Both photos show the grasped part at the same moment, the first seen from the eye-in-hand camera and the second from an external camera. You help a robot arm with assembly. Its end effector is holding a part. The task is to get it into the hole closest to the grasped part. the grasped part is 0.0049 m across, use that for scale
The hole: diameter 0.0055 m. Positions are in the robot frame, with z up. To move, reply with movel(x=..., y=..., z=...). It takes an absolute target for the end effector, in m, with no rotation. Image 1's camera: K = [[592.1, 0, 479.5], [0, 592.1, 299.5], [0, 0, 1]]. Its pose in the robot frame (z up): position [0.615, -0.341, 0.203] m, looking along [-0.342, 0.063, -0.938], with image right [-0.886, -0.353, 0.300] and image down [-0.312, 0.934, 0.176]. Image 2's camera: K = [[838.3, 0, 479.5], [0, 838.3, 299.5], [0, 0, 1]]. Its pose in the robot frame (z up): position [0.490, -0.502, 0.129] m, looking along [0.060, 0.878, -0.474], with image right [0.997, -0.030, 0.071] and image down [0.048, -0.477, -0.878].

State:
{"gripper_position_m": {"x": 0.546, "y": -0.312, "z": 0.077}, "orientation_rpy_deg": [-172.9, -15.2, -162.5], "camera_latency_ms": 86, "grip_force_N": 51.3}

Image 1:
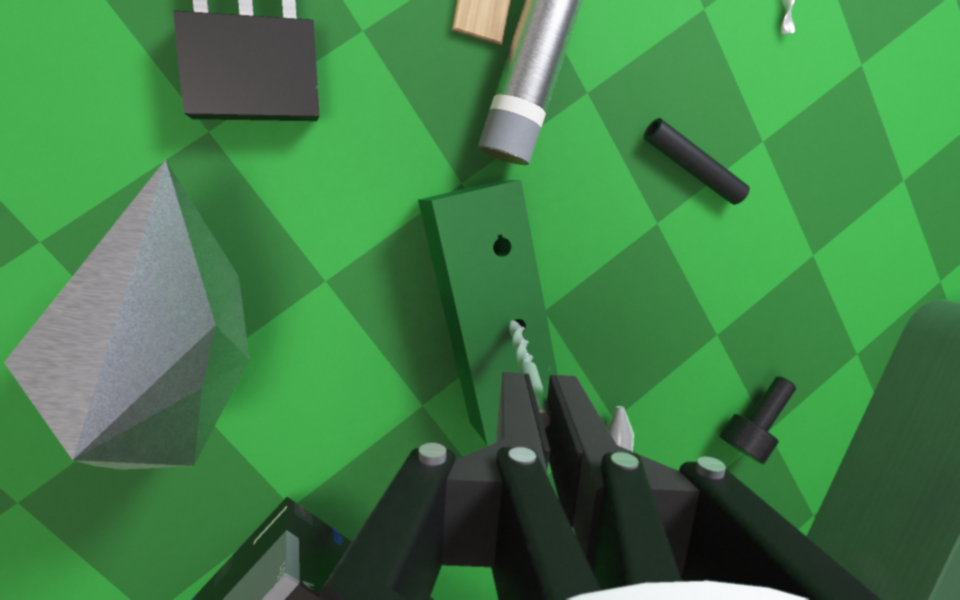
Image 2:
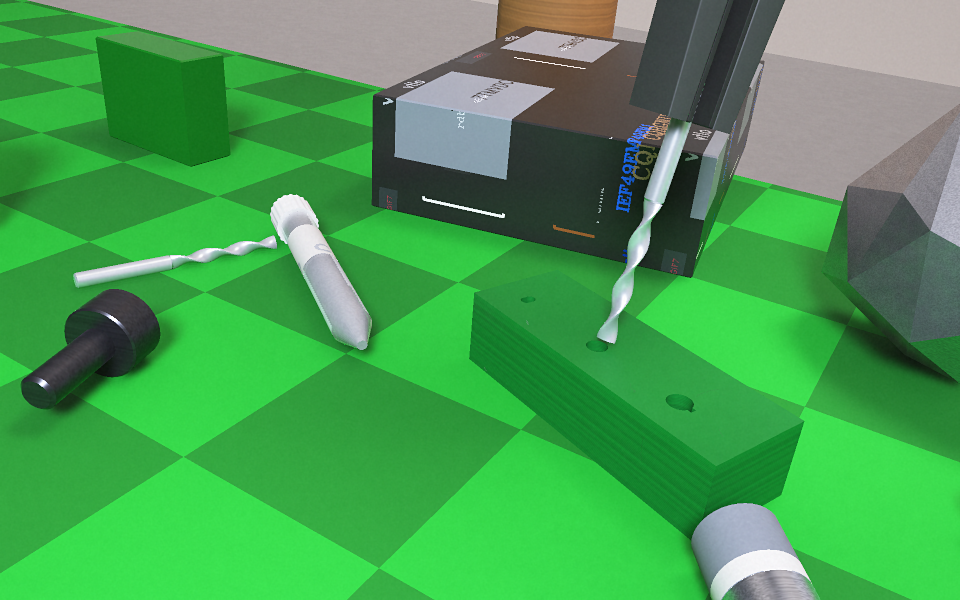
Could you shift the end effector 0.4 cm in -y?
movel(x=0.546, y=-0.316, z=0.077)
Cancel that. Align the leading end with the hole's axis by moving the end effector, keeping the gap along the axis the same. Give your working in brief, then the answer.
Now at {"x": 0.546, "y": -0.312, "z": 0.077}
Move by {"x": -0.002, "y": 0.000, "z": 0.000}
x: 0.546 - 0.002 = 0.544
y: -0.312 + 0.000 = -0.312
z: 0.077 + 0.000 = 0.077
Answer: movel(x=0.544, y=-0.312, z=0.077)
